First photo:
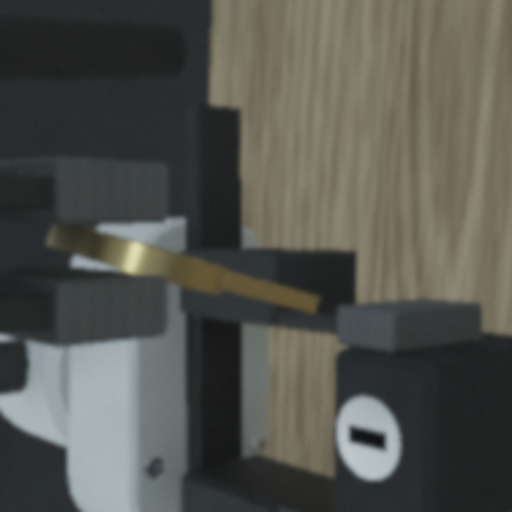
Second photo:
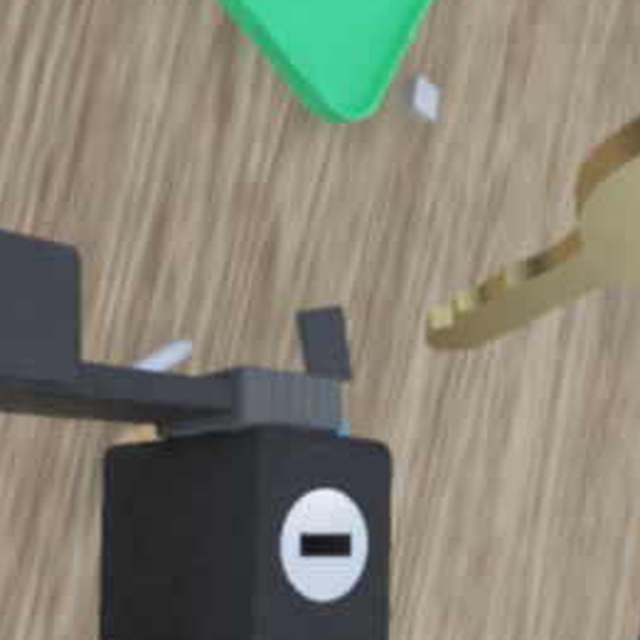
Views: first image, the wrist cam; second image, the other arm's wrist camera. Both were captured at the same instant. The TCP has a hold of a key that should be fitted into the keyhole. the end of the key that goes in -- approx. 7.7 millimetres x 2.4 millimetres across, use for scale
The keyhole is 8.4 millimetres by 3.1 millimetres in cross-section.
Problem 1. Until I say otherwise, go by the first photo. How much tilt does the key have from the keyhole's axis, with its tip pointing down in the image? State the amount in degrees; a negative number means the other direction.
14
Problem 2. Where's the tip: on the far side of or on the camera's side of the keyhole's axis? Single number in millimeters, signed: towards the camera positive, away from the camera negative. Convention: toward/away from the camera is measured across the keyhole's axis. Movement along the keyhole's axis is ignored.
8
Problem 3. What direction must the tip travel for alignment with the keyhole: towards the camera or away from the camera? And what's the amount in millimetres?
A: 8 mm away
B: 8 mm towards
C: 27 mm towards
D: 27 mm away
A
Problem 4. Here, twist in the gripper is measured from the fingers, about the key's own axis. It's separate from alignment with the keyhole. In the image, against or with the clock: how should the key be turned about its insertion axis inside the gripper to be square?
against the clock
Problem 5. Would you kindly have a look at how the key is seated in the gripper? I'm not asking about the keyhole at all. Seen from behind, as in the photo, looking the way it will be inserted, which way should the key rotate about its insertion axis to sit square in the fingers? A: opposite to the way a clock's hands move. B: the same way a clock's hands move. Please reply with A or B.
A
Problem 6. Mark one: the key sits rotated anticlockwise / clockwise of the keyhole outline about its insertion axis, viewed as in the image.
clockwise
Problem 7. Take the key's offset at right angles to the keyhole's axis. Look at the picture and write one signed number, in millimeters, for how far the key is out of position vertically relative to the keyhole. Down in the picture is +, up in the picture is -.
-23 mm
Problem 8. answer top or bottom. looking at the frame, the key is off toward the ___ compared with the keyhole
top
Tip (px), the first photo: [312, 303]
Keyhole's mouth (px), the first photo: [367, 437]
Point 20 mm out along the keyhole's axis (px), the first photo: [283, 460]
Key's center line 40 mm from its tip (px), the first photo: [97, 245]
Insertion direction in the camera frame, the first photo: [0.70, 0.02, 0.71]
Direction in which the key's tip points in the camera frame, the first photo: [0.68, 0.26, 0.68]
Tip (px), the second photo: [431, 338]
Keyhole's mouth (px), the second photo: [326, 545]
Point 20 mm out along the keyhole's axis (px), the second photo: [448, 549]
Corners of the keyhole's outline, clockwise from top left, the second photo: [299, 532], [351, 532], [351, 557], [298, 558]
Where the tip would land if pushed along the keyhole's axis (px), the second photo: [339, 355]
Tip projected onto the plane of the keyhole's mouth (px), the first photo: [376, 297]
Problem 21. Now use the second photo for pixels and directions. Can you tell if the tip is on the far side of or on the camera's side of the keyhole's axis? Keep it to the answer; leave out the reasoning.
Far side
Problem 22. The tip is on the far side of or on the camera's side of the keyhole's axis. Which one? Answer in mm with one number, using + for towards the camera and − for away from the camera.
-5
